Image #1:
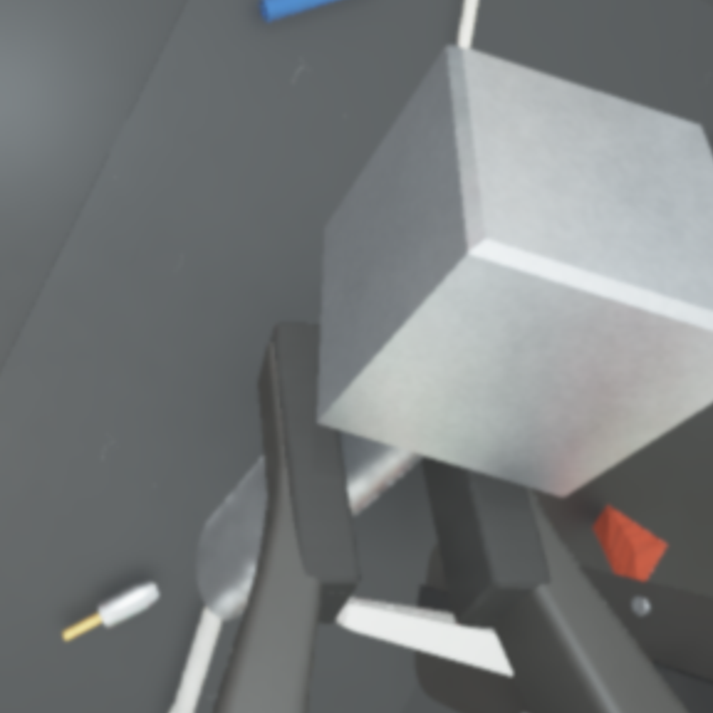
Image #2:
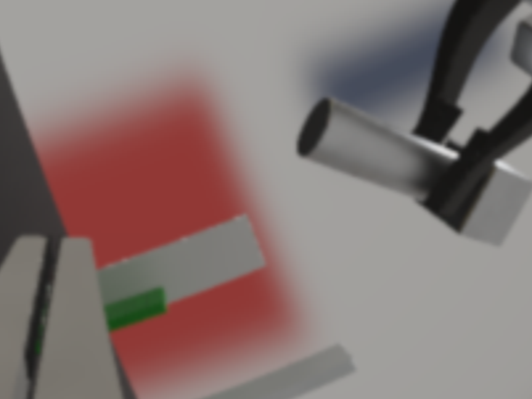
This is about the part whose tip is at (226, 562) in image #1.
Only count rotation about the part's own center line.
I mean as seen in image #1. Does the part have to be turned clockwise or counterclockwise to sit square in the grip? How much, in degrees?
counterclockwise, 9 degrees
